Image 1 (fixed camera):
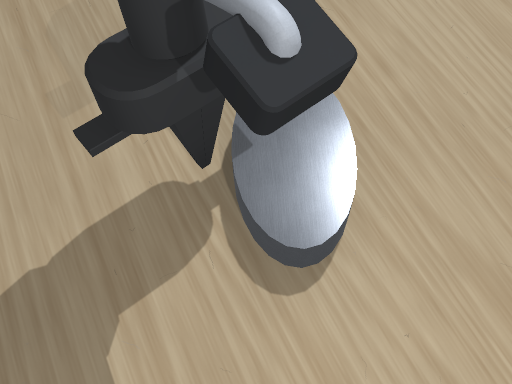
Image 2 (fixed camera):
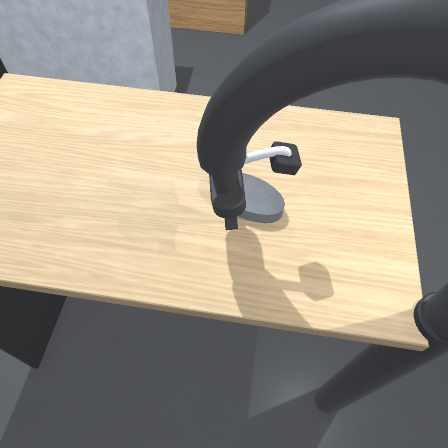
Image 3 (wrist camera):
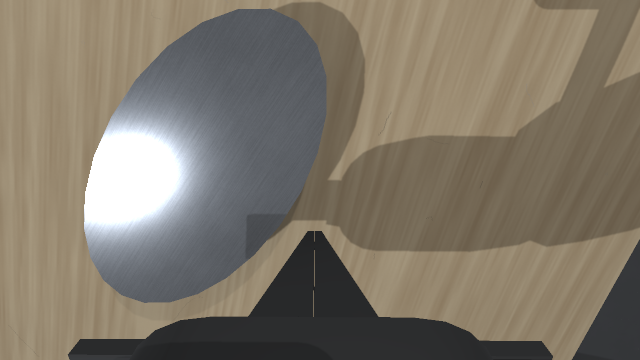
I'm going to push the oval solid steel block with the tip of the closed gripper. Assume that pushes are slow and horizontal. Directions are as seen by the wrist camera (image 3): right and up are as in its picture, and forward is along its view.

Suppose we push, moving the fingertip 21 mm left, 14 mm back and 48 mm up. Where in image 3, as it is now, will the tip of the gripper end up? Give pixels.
[268, 137]

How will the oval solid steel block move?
It slides, and turns counterclockwise by about 25° (seen from above).

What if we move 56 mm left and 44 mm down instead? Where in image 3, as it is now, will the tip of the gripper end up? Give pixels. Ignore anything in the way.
[203, 321]
